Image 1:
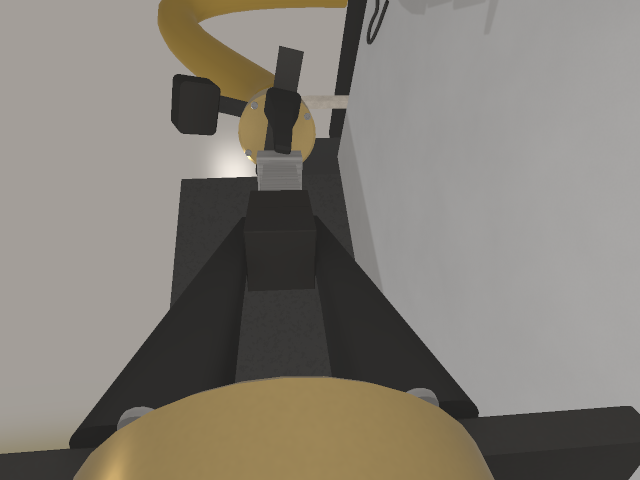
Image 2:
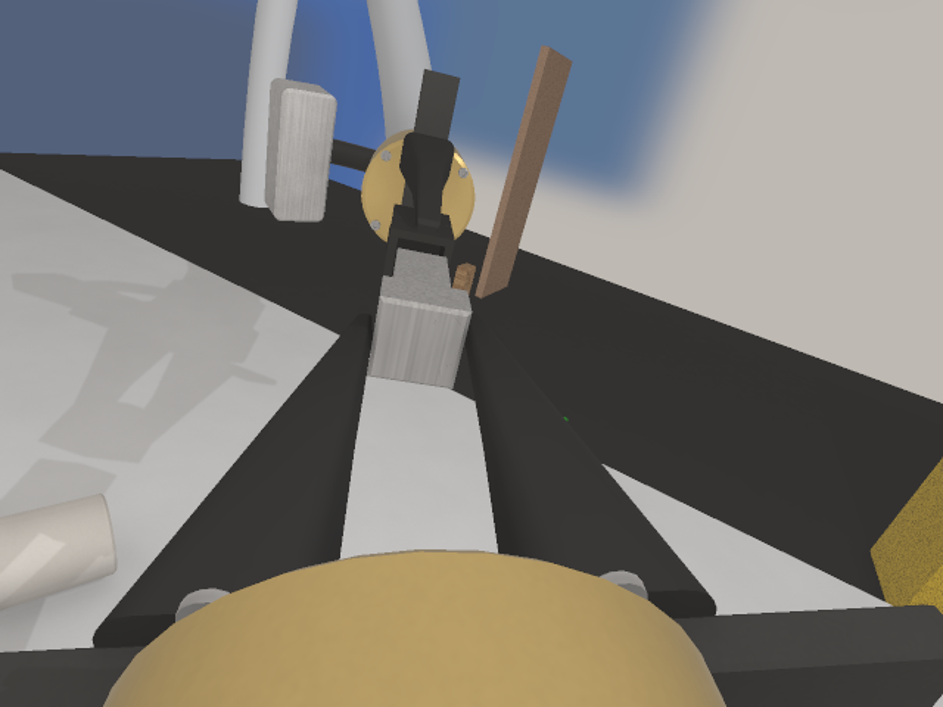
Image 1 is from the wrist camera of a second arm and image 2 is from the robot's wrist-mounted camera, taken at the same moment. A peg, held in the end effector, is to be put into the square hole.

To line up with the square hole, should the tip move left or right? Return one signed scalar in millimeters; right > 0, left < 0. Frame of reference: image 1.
-0.5
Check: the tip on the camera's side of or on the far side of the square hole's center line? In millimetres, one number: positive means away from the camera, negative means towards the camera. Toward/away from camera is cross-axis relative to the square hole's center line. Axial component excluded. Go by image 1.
0.1
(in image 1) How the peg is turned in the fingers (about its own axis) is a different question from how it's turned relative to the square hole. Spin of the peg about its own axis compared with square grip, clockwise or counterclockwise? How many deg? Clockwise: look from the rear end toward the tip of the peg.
clockwise, 10.8 deg
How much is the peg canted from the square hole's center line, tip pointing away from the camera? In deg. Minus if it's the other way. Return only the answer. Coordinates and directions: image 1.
0.4
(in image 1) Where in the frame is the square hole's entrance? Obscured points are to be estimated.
(279, 216)
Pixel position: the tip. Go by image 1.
(280, 207)
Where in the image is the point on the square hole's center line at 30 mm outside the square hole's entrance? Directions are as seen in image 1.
(279, 189)
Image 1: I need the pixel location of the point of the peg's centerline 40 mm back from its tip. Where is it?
(279, 175)
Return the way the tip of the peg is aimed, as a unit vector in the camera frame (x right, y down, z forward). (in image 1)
[0.10, 0.48, -0.87]
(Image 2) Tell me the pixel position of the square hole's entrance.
(417, 264)
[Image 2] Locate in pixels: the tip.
(417, 275)
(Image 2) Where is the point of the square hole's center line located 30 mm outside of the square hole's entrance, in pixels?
(418, 299)
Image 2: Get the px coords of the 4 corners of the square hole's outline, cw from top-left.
(398, 237), (445, 246), (436, 290), (390, 282)
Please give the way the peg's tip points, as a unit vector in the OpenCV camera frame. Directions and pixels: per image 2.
[-0.08, -0.48, 0.87]
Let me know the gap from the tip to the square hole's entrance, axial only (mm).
9.0 mm
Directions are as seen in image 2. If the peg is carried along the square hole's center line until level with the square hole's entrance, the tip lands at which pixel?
(417, 266)
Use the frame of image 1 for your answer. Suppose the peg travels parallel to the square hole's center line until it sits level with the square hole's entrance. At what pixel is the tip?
(281, 216)
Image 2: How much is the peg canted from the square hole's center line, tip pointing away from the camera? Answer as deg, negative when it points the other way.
0.1
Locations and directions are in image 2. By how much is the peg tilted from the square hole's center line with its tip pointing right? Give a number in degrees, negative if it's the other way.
0.4
